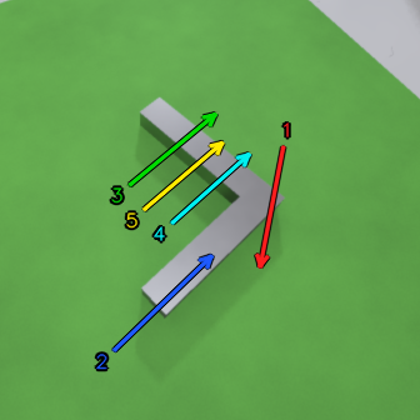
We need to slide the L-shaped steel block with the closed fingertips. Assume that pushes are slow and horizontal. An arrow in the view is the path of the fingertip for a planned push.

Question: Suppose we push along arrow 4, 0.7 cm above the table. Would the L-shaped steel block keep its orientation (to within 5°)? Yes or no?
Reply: Yes
